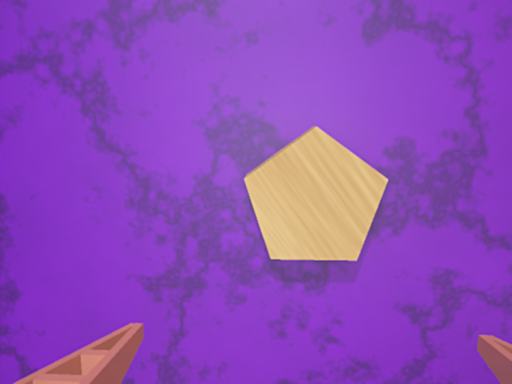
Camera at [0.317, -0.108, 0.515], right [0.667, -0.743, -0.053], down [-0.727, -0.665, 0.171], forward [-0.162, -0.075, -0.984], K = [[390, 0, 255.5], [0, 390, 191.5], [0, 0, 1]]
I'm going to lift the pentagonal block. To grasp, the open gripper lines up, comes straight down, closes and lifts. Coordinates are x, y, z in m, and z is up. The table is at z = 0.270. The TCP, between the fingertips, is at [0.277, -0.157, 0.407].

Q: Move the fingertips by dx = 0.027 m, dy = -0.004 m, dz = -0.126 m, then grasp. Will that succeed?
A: Yes

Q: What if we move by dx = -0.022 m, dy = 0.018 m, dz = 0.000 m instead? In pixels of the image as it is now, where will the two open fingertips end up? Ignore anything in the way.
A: [54, 342] and [378, 354]
